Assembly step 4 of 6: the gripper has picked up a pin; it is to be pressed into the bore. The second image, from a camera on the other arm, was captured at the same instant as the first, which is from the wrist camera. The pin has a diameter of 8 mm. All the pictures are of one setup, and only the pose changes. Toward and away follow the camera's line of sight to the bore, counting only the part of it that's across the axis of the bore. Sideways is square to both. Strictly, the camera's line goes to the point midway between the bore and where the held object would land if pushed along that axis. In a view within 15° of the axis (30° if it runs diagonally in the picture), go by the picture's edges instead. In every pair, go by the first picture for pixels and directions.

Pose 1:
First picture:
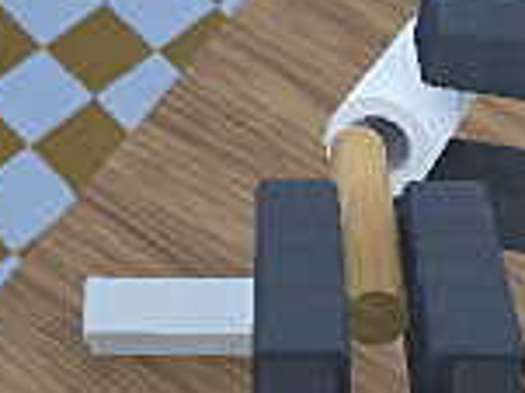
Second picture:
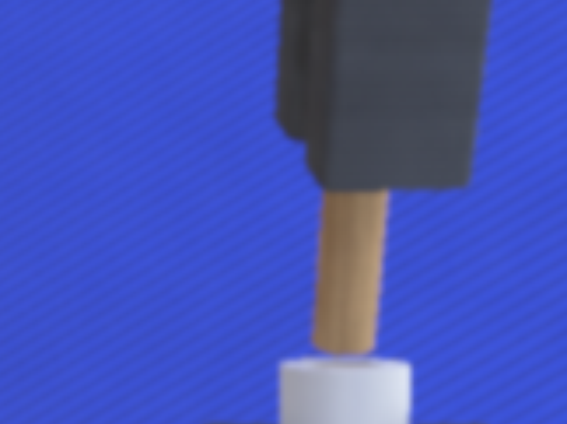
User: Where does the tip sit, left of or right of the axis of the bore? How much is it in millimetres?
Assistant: Left, 2.2 mm
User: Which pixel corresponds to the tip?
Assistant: (357, 150)
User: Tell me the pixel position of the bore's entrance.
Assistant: (377, 147)

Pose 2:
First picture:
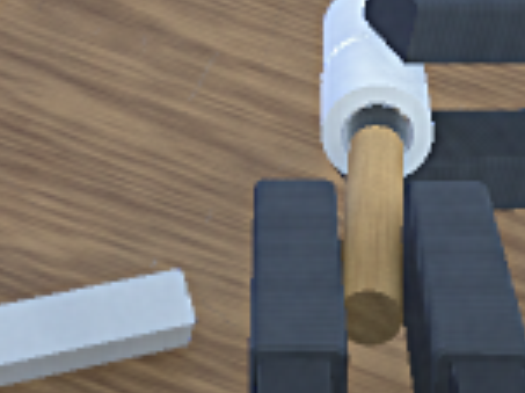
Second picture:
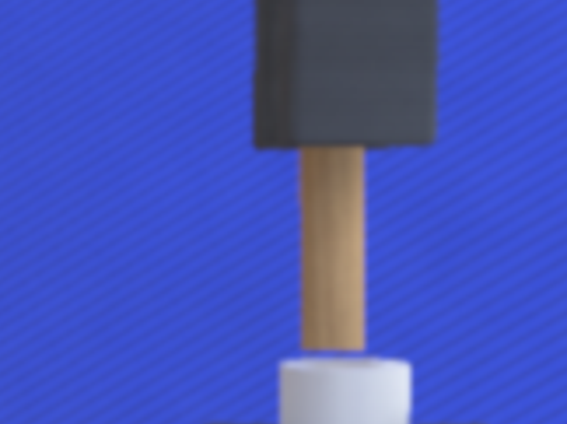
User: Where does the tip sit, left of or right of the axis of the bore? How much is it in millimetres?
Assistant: Left, 0.3 mm
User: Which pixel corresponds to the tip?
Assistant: (376, 150)
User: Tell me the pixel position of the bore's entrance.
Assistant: (377, 134)

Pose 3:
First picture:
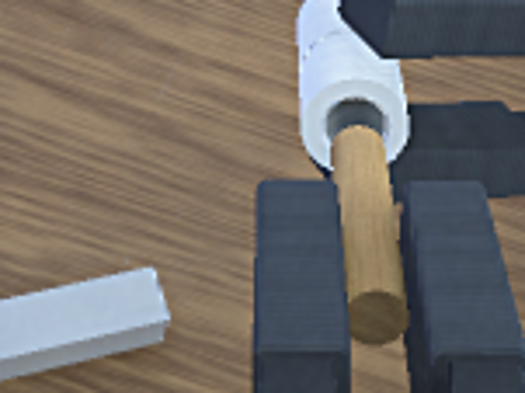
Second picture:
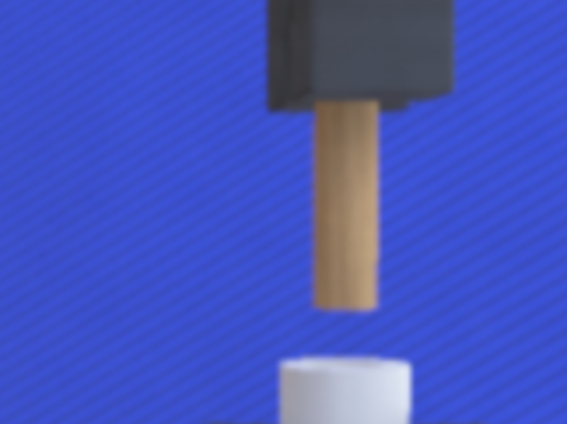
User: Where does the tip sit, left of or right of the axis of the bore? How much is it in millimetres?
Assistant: 0.0 mm
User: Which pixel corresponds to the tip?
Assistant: (357, 150)
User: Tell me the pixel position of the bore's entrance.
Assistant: (355, 127)
